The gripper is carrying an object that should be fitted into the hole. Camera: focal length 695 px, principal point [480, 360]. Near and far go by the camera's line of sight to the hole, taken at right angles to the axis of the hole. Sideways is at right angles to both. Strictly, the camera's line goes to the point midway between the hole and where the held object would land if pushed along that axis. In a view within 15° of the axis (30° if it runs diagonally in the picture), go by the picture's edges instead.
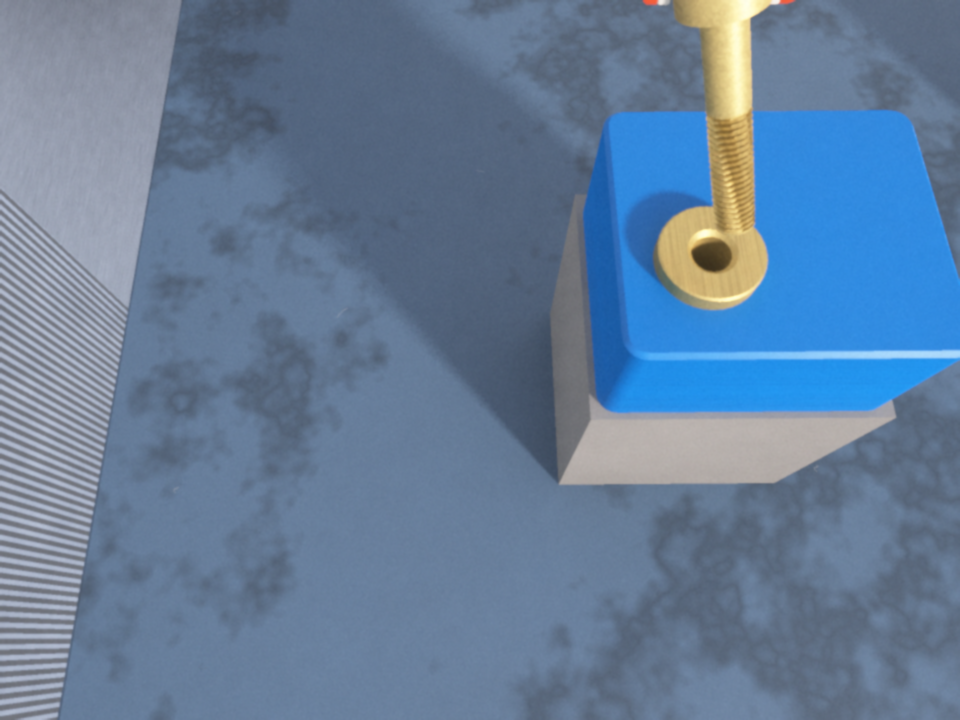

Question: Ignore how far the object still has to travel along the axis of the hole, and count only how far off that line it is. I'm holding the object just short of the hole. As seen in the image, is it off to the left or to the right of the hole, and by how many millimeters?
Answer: To the right, 0.9 mm

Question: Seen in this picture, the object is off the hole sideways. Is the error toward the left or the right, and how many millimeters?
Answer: Toward the right, 0.9 mm

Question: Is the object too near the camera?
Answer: Yes

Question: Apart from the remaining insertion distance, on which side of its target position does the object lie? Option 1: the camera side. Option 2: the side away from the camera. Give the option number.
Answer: 1

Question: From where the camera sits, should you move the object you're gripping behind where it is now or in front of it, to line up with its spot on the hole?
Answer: Behind

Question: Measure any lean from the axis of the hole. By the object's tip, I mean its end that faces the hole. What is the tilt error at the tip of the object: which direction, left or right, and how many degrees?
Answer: Right, 26°

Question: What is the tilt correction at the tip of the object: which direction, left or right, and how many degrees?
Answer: Left, 26°

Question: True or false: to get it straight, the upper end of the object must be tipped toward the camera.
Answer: True
